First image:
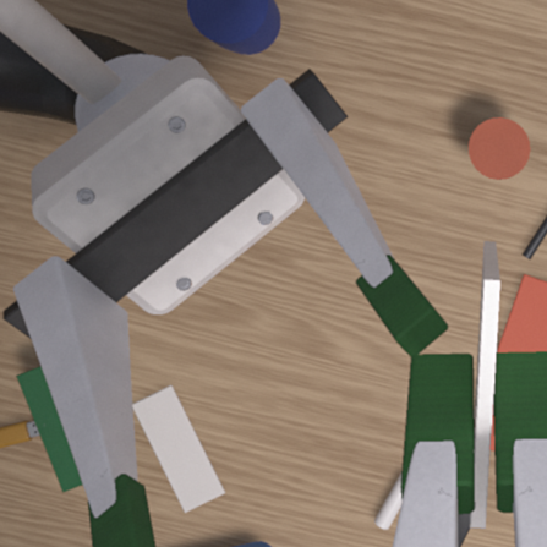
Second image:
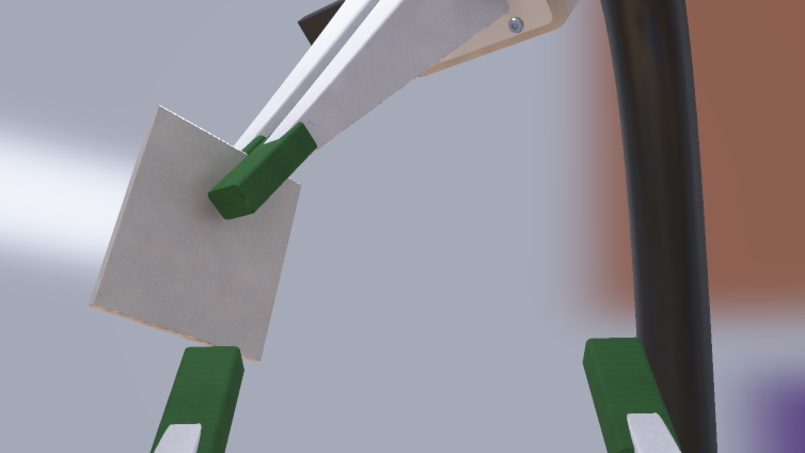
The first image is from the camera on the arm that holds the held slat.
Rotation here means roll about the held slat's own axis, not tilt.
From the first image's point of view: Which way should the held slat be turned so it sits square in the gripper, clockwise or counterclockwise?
counterclockwise
